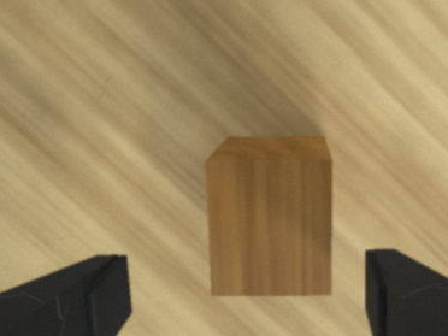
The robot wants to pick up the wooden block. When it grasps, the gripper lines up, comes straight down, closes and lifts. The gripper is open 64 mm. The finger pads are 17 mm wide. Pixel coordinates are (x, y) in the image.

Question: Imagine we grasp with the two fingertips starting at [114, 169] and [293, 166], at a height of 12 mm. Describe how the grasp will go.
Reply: A finger hits the wooden block on the way in.
